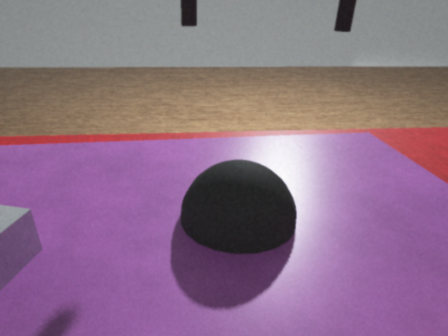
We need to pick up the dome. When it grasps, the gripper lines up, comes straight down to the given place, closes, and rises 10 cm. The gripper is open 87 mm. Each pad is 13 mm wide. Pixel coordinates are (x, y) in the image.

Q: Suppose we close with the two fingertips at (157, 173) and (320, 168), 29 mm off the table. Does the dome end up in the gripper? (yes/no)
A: no
